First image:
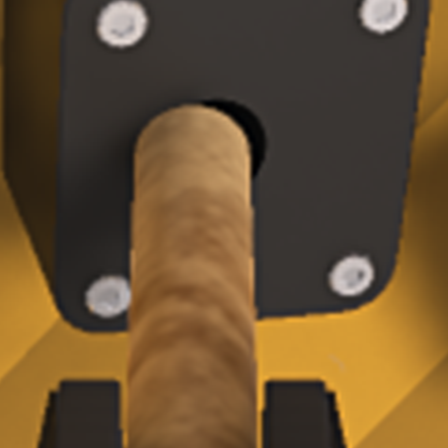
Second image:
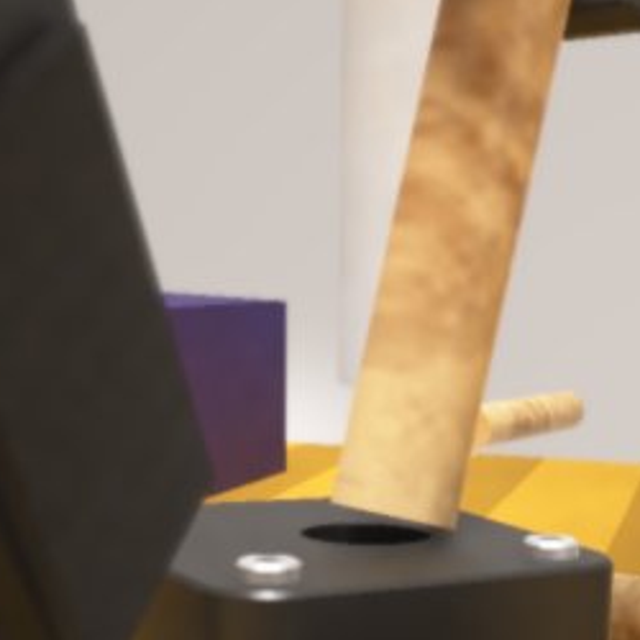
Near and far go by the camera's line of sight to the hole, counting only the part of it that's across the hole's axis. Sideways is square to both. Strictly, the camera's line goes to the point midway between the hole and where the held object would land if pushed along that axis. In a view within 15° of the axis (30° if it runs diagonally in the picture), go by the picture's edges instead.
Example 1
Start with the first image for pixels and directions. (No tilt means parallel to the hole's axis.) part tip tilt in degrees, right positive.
14
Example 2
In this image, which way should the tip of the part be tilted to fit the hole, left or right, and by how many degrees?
Left, 14 degrees
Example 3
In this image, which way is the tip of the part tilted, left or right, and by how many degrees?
Right, 14 degrees
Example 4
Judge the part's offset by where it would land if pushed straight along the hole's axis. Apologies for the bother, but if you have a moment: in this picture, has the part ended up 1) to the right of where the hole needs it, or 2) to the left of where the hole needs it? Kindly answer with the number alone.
2
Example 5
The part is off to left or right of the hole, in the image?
Left
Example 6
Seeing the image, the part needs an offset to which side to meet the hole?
The right
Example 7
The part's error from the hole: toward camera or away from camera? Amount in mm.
Toward camera, 1.6 mm.
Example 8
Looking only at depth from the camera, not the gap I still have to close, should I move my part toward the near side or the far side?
Toward the far side.
